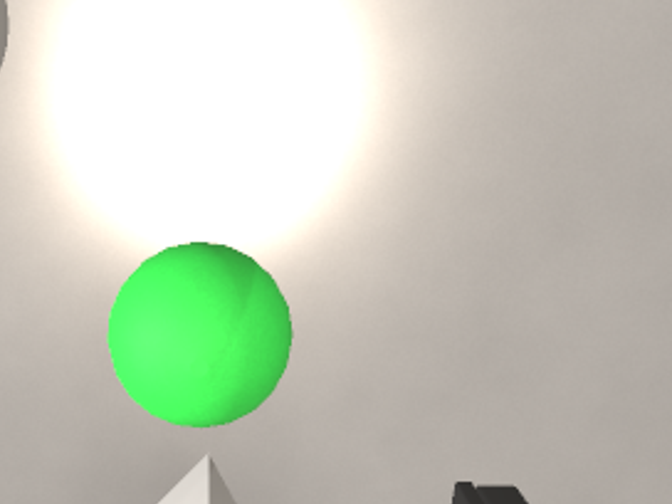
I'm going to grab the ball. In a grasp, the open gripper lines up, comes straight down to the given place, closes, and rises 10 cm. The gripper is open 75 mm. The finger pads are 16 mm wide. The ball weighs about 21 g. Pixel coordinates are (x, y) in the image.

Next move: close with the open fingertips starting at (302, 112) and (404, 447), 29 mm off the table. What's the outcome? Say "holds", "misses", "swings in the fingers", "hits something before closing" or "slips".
misses
